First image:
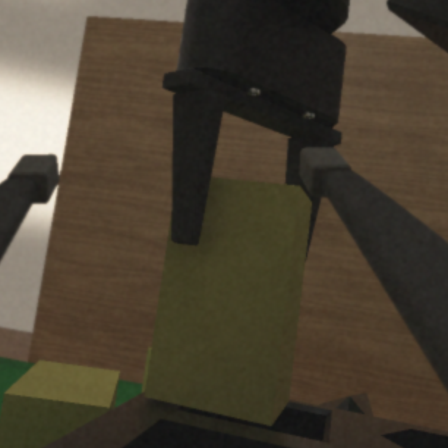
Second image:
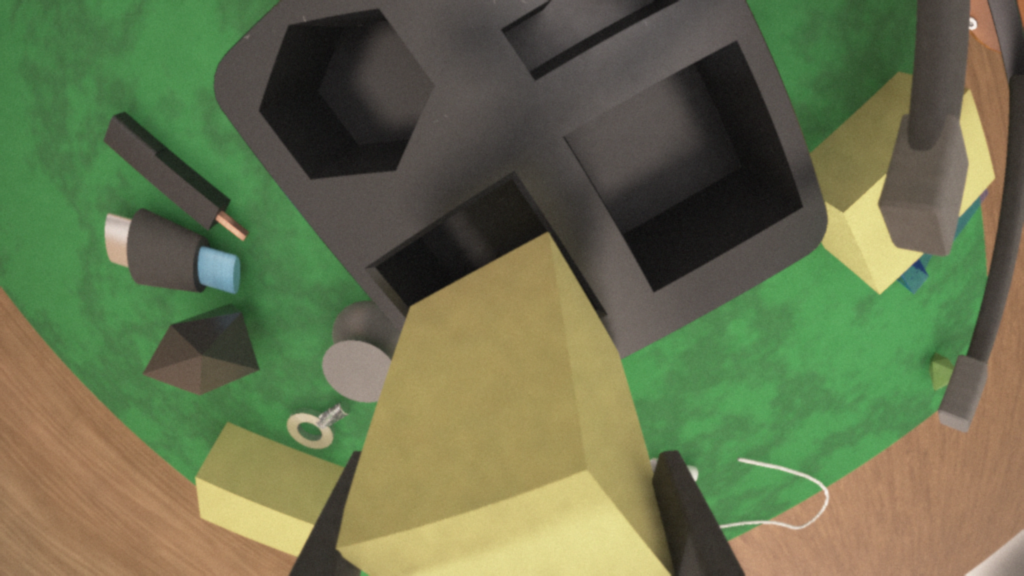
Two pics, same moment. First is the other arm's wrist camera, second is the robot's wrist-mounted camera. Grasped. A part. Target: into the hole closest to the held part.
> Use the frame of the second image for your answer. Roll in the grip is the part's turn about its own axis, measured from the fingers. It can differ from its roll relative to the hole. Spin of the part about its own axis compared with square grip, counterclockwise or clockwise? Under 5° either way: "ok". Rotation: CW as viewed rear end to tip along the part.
counterclockwise
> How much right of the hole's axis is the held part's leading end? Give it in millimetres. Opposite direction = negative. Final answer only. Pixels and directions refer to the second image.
9.0
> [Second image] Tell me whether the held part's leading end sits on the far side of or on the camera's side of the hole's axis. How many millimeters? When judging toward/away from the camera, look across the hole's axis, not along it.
far side, 11.9 mm
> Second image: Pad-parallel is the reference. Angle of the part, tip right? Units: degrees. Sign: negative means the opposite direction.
0.1
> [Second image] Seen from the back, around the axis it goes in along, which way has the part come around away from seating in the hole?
Clockwise
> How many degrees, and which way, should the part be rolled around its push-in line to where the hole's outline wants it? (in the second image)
2.3° counterclockwise.
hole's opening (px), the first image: [260, 410]
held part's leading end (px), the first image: [221, 399]
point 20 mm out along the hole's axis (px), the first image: [266, 354]
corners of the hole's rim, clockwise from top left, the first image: [183, 409], [212, 386], [326, 410], [322, 440]
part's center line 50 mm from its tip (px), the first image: [238, 265]
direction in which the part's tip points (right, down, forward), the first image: [-0.14, 0.98, -0.14]
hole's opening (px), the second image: [487, 292]
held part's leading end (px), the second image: [517, 330]
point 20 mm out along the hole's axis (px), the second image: [483, 330]
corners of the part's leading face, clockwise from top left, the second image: [410, 306], [548, 231], [618, 351], [492, 408]
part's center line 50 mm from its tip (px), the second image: [519, 458]
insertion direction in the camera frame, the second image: [0.00, -0.47, 0.88]
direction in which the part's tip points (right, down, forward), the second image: [0.00, -0.47, 0.88]
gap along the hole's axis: 1.1 mm
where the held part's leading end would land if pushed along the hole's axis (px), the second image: [517, 328]
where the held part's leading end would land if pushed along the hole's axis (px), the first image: [220, 402]
